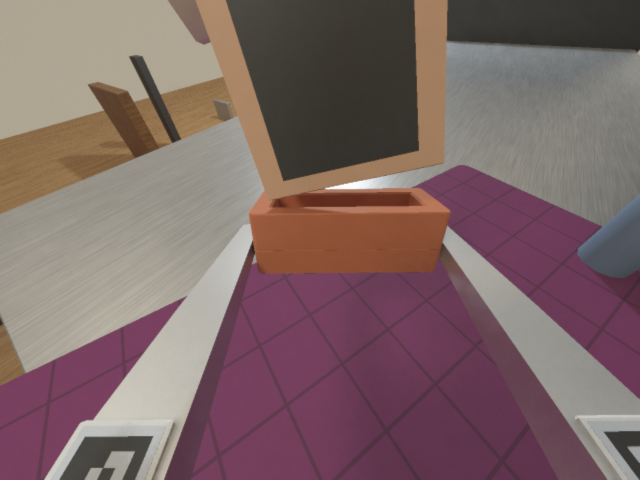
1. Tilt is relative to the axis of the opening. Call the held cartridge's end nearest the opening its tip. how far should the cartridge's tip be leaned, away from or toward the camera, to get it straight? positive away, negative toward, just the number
-2°
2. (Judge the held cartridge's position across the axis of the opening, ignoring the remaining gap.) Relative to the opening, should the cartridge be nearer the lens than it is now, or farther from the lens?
Farther
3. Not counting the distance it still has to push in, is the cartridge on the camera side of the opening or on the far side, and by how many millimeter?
On the camera side, 9 mm.
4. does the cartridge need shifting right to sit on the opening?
no
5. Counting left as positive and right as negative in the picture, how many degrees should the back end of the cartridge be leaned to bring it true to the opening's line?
-13°
